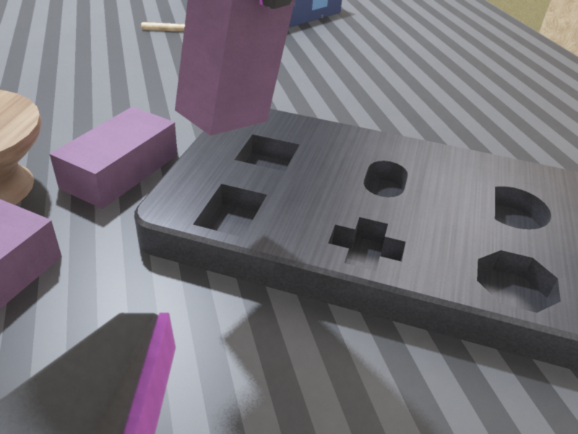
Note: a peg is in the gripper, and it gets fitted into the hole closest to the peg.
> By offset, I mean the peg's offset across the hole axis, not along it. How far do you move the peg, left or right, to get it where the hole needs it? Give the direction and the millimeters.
3.2 mm right
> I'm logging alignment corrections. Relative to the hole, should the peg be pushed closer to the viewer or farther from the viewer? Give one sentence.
It should be pushed farther from the viewer.
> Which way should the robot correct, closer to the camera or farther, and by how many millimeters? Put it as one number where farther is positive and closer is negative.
+1.1 mm
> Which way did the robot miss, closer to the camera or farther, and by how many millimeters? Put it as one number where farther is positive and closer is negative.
-1.1 mm
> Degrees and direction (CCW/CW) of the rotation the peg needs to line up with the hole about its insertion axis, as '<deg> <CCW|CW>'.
27 CCW
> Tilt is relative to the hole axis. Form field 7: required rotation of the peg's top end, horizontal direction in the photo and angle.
Left, 10°
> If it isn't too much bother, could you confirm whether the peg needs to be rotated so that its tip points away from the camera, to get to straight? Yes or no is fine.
Yes
